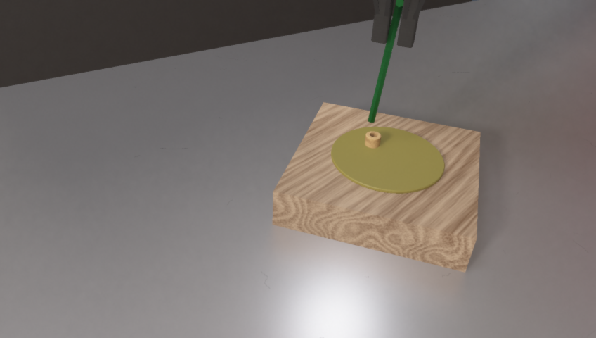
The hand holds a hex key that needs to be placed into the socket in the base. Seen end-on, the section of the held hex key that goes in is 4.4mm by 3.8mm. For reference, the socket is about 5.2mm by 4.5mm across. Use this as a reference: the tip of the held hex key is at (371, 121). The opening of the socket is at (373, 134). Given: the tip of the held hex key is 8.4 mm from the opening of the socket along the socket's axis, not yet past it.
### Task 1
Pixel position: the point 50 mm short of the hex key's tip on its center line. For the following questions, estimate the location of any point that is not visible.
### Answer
(391, 37)
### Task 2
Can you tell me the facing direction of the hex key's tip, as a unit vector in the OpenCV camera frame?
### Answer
[-0.12, 0.80, 0.59]
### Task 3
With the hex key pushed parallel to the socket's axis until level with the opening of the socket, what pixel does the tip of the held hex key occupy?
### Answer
(369, 133)
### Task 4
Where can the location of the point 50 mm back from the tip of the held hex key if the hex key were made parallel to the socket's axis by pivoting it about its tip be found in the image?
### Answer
(384, 36)
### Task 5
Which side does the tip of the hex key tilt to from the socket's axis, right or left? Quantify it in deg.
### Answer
Left, 4°
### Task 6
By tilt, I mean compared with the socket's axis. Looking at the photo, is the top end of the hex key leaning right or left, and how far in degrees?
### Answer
Right, 4°
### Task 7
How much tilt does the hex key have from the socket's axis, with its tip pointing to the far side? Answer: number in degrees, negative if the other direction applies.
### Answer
0
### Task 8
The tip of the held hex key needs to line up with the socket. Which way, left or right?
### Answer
Right
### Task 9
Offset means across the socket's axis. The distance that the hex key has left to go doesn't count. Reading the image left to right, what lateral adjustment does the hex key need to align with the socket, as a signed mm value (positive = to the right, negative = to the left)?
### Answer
+3 mm
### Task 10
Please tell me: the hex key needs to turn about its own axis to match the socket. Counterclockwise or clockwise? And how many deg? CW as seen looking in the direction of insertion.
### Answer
Can't tell exactly from this view: somewhere between 33° clockwise and 25° counterclockwise. A closer look or another angle would help.
